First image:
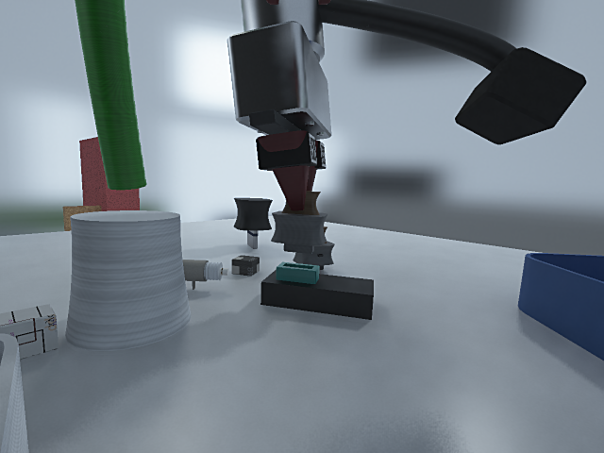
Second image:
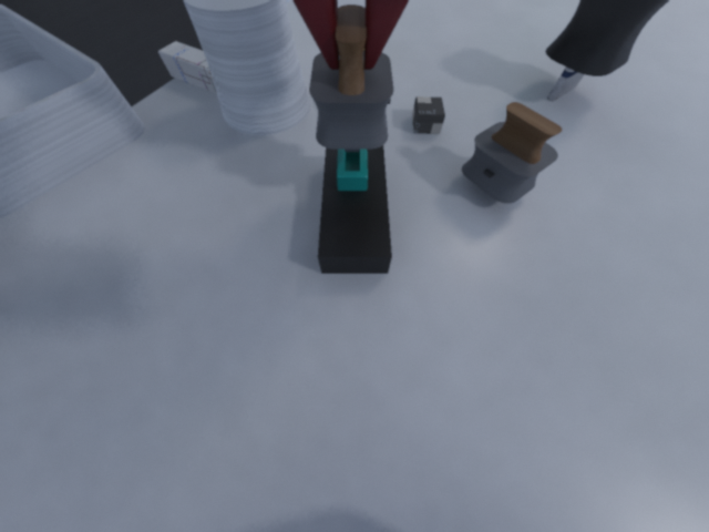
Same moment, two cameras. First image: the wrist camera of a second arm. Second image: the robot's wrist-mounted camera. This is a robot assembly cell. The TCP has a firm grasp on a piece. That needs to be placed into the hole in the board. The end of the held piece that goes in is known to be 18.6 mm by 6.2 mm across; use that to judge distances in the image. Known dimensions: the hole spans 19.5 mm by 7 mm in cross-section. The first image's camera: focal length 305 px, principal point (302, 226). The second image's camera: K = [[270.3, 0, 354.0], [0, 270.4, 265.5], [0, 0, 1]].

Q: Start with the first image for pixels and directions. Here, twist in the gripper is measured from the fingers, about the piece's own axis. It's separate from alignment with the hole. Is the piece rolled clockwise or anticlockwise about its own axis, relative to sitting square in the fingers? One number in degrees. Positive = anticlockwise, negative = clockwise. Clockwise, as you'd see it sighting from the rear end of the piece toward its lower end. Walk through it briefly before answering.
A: Across its lower end, its midline runs from (285, 250) to (312, 253)
Square in the fingers, that would run from (285, 250) to (312, 253)
So it's rolled about 0°
Answer: 0
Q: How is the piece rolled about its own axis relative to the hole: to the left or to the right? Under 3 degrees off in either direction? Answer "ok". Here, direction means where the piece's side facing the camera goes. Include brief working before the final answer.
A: Across its lower end, its midline runs from (285, 250) to (312, 253)
Matched to the hole, that would run from (285, 250) to (312, 253)
So it's rolled about 0°
Answer: ok
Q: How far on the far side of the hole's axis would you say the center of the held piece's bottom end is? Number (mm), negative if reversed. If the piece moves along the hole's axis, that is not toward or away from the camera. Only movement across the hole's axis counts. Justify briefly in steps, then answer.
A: The first image: lower end at (298, 251), hole at (298, 266)
The second image: lower end at (352, 137), hole at (352, 156)
Let g be the gap along the axis, d the offset away from the first image's camera, and s the offset to the right in the first image
s ≈ 0.0 mm
In the first image it looks 9.2 mm out along the axis: 0.96 g + 0.27 d = 9.2
In the second image it looks 0.0 mm across the axis (right is positive): 0.97 d + 0.22 s = 0.0
Solving: g = 9.6 mm, d = 0.0 mm
Answer: 0.0
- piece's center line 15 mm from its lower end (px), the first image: (299, 228)
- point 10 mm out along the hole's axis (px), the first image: (298, 251)
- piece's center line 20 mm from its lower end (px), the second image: (351, 88)
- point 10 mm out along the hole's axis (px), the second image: (352, 136)
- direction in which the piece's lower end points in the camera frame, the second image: [0.00, 0.47, 0.88]
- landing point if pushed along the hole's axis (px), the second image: (352, 156)
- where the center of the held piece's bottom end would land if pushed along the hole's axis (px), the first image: (298, 266)
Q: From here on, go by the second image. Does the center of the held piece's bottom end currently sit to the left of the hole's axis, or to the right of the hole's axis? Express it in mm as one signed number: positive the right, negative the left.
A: 0.0
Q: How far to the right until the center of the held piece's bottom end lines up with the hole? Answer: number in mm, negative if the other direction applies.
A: 0.0
